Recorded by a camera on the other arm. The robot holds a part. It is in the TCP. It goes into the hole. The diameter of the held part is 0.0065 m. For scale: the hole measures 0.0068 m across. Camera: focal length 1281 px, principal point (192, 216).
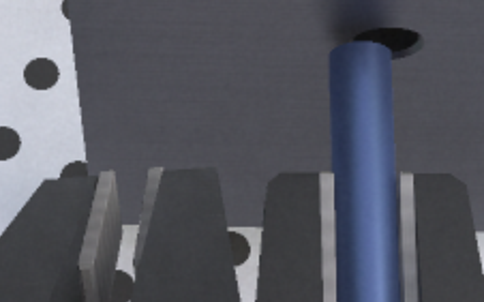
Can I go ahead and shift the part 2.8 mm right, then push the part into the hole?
Yes. It's already straight, so go ahead.
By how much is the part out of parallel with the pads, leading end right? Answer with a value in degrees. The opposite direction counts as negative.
0
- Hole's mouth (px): (386, 44)
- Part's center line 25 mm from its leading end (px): (366, 287)
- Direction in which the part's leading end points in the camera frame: [0.01, -0.95, 0.31]
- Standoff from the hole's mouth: 1.2 mm
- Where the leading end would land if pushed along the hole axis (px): (359, 44)
